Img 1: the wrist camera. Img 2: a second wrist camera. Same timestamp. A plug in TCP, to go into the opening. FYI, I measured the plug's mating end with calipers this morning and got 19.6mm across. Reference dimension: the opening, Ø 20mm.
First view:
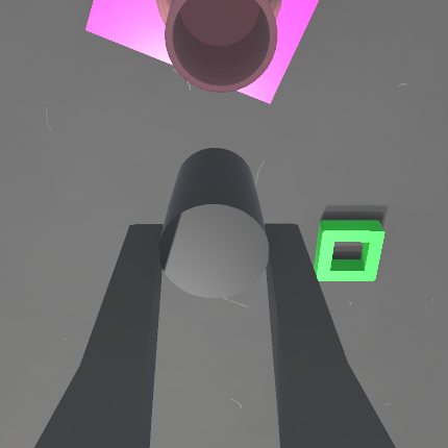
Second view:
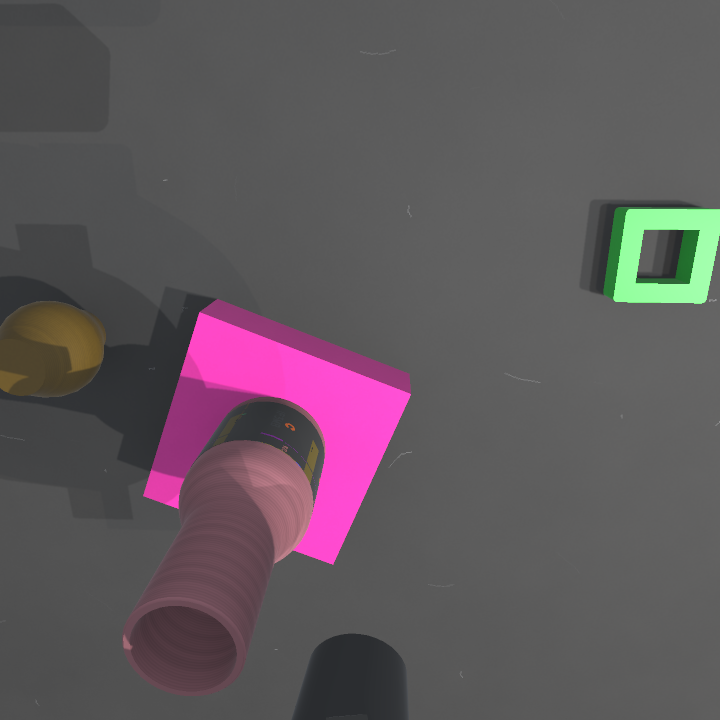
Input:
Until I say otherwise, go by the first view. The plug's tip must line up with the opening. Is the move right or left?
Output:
right
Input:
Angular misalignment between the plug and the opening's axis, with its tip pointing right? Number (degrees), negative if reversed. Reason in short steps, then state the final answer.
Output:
Tip at (215, 183)
30 mm back along its center line: (213, 252)
If it were straight, that would be at (215, 258)
The difference has a component of 1.5 px left
At about 5.31 px/mm, that's 1.5 / 5.31 = 0.3 mm
Its rear end leans asin(0.3 / 30) = 1° that way, so its tip points right
So: +1
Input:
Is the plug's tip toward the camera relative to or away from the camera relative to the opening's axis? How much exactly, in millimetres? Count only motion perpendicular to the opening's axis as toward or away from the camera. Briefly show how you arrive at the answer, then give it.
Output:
The first view: tip at (215, 183), opening at (221, 38)
The second view: tip at (357, 672), opening at (183, 649)
Let g be the gap along the axis, d the offset away from the first view's camera, and s the offset to the right in the first view
s ≈ -2.0 mm
In the first view it looks 31.7 mm out along the axis: 0.25 g + 0.97 d + 0.03 s = 31.7
In the second view it looks -6.1 mm out along the axis: 0.75 g - 0.28 d - 0.6 s = -6.1
Solving: g = 2.3 mm, d = 32.2 mm
So: away, 32.2 mm
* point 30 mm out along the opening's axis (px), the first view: (223, 87)
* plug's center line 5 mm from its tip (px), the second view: (354, 697)
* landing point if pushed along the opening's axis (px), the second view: (358, 661)
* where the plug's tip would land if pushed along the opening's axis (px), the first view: (215, 178)
